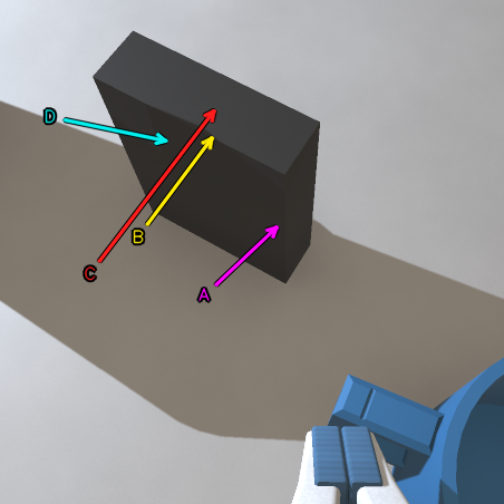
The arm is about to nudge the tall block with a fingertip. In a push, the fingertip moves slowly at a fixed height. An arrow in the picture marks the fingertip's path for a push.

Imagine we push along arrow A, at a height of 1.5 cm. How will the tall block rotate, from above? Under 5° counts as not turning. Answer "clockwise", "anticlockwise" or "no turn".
anticlockwise
